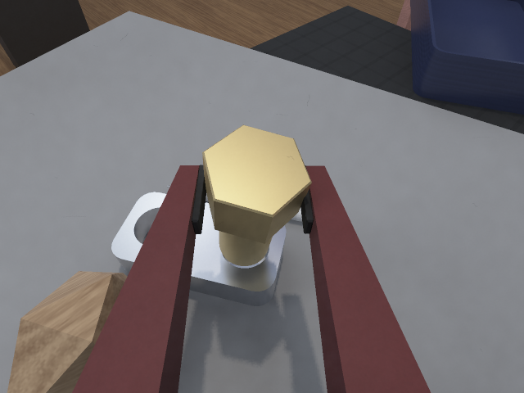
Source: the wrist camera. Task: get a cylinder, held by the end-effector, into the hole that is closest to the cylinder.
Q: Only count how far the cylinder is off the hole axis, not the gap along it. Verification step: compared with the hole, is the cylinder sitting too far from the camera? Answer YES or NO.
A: NO
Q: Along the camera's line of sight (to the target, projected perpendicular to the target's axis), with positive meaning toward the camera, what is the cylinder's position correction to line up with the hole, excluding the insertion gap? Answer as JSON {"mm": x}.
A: {"mm": -3.7}
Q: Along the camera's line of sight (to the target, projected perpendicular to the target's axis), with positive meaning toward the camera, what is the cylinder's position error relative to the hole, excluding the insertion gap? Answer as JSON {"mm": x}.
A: {"mm": 3.7}
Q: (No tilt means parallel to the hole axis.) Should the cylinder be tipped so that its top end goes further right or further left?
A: left
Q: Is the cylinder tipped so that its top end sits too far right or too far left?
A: right
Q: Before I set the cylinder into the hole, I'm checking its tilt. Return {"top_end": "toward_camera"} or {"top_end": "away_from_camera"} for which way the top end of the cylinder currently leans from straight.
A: {"top_end": "toward_camera"}
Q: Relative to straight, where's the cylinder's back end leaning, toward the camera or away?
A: It's leaning toward the camera.
